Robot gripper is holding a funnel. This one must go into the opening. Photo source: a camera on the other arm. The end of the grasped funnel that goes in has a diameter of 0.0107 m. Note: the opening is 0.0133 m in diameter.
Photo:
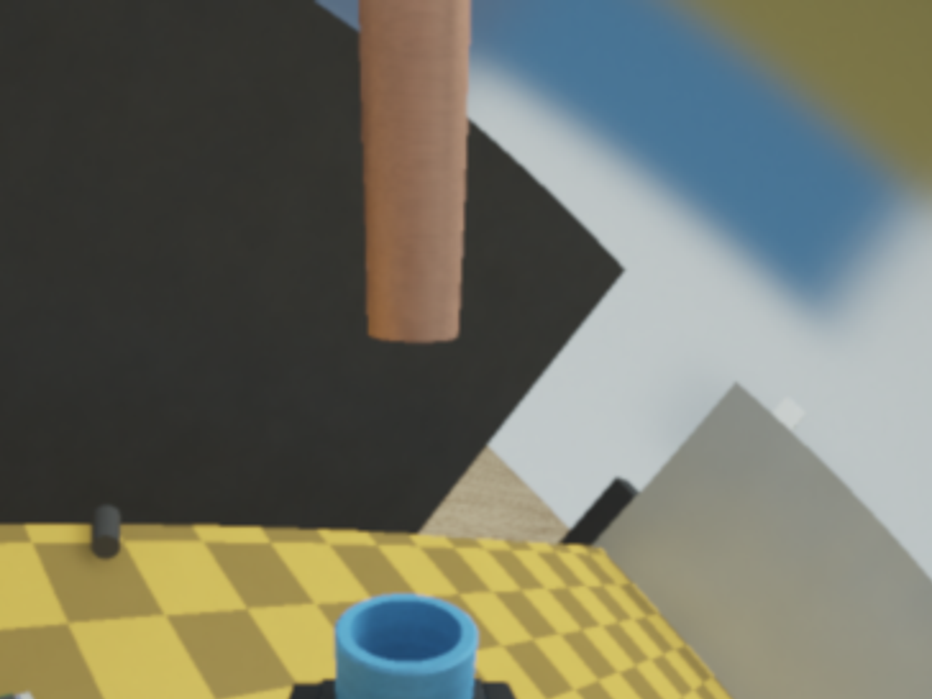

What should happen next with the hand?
It's lined up and straight, so push it straight in.
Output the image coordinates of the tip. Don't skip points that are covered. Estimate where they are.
(413, 334)
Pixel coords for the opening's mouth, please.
(406, 628)
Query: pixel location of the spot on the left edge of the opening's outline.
(349, 627)
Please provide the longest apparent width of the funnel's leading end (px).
89
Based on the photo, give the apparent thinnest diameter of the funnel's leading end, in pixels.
14
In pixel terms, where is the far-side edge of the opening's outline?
(407, 599)
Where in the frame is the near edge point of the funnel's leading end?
(412, 341)
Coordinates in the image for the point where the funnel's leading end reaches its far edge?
(413, 327)
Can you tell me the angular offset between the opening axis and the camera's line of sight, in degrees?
57
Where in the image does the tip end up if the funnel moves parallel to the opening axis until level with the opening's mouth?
(406, 628)
